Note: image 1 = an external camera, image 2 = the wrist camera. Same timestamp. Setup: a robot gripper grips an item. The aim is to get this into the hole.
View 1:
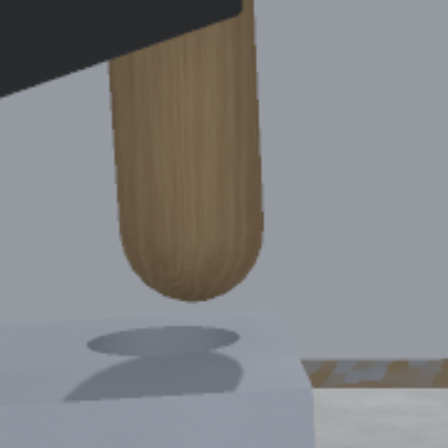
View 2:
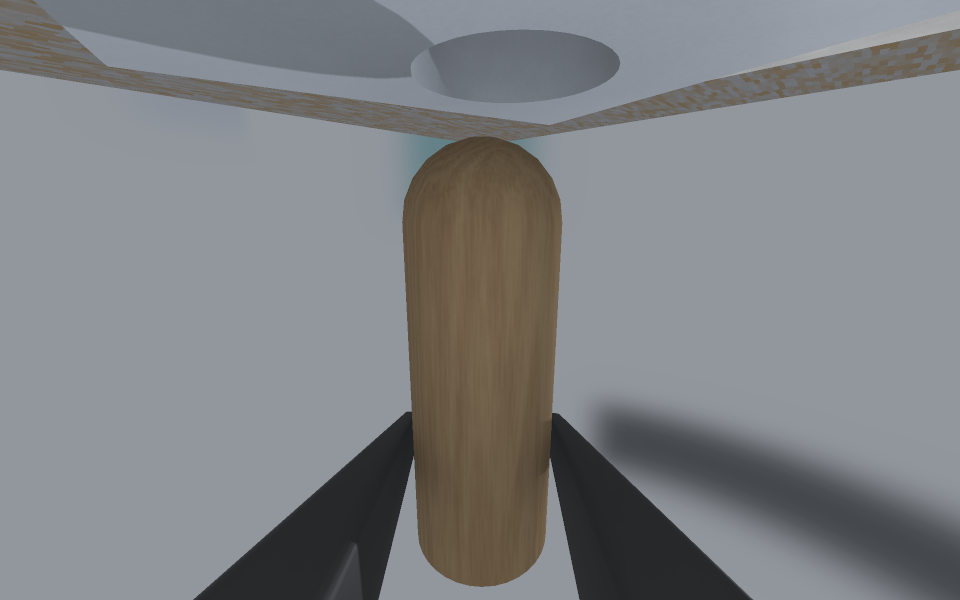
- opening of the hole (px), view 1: (163,340)
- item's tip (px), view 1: (195,299)
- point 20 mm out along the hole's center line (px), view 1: (157,245)
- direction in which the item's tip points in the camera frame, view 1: [0.04, 0.93, 0.35]
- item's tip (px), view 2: (482,139)
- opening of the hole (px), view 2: (512,75)
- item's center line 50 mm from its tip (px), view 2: (481,389)
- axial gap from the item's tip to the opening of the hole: 8.6 mm
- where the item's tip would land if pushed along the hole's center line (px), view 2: (482,86)
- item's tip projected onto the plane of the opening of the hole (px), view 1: (198,339)

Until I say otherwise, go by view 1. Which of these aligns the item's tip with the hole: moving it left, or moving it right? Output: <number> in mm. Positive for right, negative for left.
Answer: -7.3

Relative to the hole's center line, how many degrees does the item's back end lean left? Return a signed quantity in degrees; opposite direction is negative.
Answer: 0

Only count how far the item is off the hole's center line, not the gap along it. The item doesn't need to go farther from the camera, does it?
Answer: Yes, it does.
